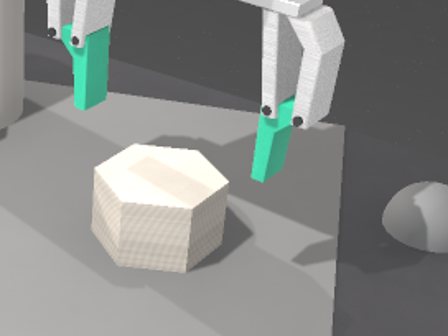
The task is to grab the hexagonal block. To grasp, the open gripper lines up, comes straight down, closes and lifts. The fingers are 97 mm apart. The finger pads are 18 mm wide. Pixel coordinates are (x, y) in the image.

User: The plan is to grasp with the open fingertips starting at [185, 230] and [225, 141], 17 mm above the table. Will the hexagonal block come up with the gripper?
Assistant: No.
